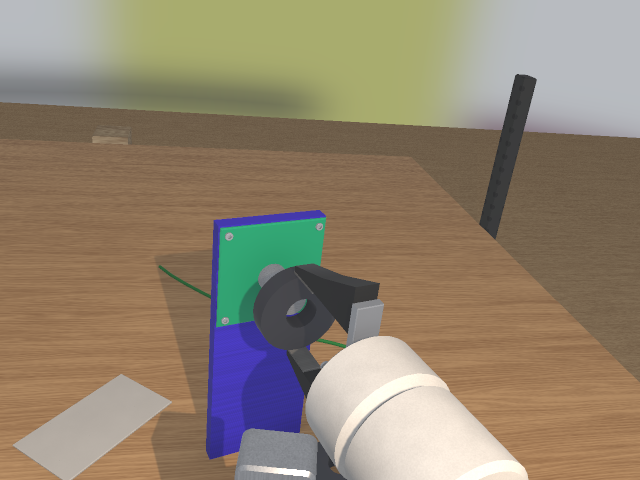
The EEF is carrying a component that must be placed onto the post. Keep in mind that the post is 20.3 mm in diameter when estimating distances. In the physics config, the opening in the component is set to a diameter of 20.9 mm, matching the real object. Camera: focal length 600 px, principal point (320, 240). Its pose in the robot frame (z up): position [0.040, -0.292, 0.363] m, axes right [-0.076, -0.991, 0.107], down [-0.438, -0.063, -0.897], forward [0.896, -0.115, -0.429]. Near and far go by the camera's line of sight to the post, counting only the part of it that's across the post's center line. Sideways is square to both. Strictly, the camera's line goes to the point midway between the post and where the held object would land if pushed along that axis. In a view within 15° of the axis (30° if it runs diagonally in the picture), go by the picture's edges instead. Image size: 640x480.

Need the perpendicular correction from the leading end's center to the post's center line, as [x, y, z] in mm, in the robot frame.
[0.0, -0.1, -0.2]

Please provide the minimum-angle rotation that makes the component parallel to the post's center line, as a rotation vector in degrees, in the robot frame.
[0, 0, -1]

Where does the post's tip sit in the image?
(291, 301)

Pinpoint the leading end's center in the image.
(292, 302)

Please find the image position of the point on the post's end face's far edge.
(299, 310)

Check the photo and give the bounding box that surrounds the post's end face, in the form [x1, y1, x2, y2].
[277, 288, 306, 315]

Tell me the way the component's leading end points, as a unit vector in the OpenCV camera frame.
[-0.45, -0.43, 0.78]

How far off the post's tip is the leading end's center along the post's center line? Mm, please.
1.3 mm

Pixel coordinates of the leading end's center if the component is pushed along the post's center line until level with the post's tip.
(291, 301)

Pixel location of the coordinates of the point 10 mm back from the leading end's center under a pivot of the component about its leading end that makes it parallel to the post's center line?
(299, 310)

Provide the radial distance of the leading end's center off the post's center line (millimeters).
0.2 mm
